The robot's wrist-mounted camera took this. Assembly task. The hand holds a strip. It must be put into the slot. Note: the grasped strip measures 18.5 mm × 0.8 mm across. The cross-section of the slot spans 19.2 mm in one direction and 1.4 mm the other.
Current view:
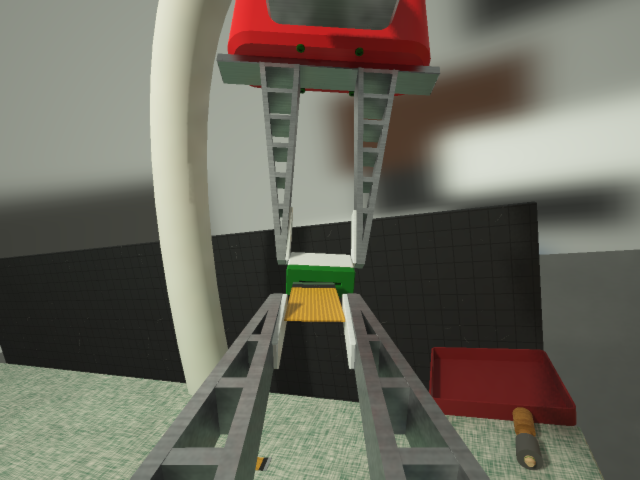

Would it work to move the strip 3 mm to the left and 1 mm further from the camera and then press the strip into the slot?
No. That move goes the wrong way. Tilt the strip's rear end 12° further from the camera, pivoting on its tip. Shift the strip 3 mm to the right and 1 mm further from the camera. Then push it straight in.
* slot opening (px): (320, 283)
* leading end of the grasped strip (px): (313, 283)
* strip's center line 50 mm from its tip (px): (315, 319)
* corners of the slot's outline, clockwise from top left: (299, 281), (341, 283), (341, 286), (299, 284)
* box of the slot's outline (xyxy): [299, 281, 341, 286]
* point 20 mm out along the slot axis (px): (320, 304)
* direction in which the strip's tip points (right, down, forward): [-0.03, -0.10, 0.99]
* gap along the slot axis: 2 mm
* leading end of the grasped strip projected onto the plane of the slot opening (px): (313, 281)
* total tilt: 12°
